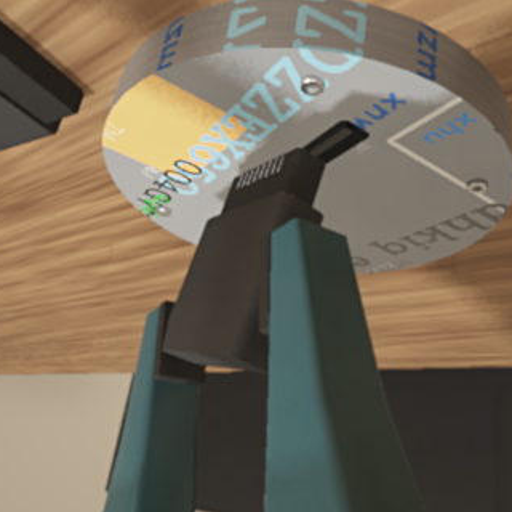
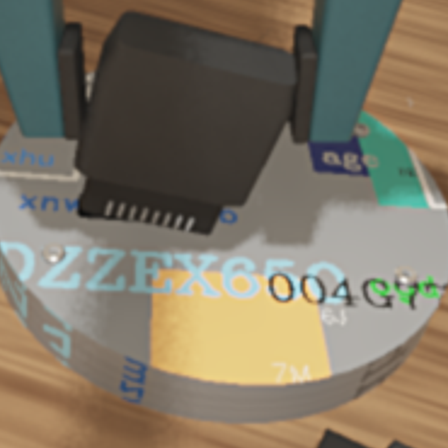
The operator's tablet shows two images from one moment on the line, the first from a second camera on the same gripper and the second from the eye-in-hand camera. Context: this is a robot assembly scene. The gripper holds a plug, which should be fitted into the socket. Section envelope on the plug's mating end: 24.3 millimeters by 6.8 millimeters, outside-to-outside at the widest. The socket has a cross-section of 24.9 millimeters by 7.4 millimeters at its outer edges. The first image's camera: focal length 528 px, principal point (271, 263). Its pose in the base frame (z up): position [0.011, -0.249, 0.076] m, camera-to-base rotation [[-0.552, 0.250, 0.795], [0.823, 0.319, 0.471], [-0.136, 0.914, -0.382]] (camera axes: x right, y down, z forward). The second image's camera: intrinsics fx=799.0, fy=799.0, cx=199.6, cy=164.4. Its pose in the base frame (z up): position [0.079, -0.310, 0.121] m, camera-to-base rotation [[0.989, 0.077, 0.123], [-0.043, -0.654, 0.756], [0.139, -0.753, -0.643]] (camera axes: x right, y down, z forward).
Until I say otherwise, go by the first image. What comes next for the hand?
Tilt the plug's rear end 10 degrees to the right and 4 degrees nearer to the camera, pivoting on its tip. Roll it 2 degrees anticlockwise, as seen from its rear end. Shift the plug 7.9 mm to the right and 4.3 mm further from the camera. Then push it straight in.
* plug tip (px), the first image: (276, 171)
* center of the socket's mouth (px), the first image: (318, 153)
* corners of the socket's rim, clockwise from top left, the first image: (270, 169), (344, 117), (372, 135), (297, 182)
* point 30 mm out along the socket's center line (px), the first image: (301, 287)
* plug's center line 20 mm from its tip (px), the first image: (244, 264)
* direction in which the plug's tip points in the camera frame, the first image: [0.30, -0.90, 0.31]
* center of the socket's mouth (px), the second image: (141, 208)
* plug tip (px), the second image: (147, 210)
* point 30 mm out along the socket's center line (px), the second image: (157, 83)
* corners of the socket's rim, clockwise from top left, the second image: (78, 191), (203, 200), (204, 226), (76, 217)
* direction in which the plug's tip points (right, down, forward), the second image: [-0.28, 0.66, 0.70]
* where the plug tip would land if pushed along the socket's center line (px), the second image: (143, 242)
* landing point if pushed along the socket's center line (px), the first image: (281, 136)

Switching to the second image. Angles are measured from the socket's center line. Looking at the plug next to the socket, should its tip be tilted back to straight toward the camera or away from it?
Its tip should be tilted back toward the camera.

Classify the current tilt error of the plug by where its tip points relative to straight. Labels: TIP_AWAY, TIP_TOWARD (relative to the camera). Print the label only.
TIP_AWAY
